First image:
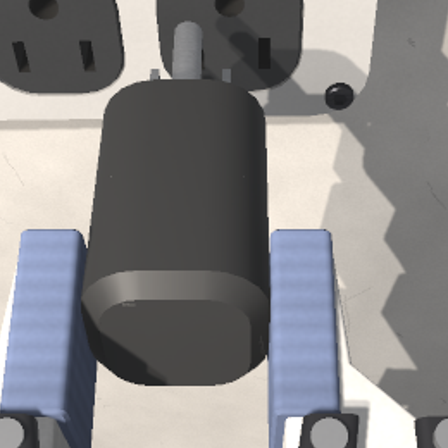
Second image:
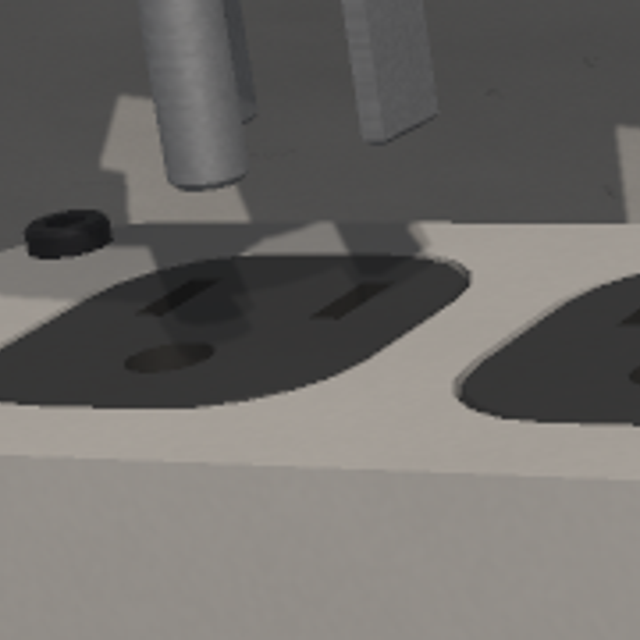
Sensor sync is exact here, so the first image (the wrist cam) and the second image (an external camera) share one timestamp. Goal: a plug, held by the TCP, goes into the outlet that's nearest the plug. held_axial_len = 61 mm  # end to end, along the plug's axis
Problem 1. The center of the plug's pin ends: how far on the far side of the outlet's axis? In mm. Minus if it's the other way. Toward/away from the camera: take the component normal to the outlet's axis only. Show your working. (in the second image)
The second image: tip at (264, 155), outlet at (220, 325)
The first image: tip at (190, 58), outlet at (230, 31)
Let g be the gap along the axis, d the offset away from the second image's camera, and s the offset to the right in the second image
s ≈ 4.3 mm
In the second image it looks 9.2 mm out along the axis: 0.96 g + 0.28 d = 9.2
In the first image it looks -7.1 mm across the axis (right is positive): 0.59 d - 0.81 s = -7.1
Solving: g = 11.4 mm, d = -6.1 mm
Answer: -6.1

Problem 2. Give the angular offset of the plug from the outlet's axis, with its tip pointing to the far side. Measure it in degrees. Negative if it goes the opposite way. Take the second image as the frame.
-1

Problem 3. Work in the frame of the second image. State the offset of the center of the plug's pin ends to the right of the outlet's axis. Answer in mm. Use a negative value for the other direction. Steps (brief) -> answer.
Tip at (264, 155), outlet at (220, 325)
Gap along the axis ≈ 11.3 mm
Pushed straight in, it lands at (296, 341)
Its miss has a component of 72.2 px right
Scale that way ≈ 16.69 px/mm
Offset = 72.2 / 16.69 = 4.3 mm
Answer: 4.3
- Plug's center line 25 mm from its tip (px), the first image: (185, 160)
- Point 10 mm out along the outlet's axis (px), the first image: (230, 65)
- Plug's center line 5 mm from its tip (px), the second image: (250, 70)
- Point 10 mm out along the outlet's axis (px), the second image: (191, 165)
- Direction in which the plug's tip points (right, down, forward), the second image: [0.12, 0.91, 0.40]
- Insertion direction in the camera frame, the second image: [0.13, 0.90, 0.42]
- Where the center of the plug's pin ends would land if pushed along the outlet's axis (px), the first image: (192, 19)
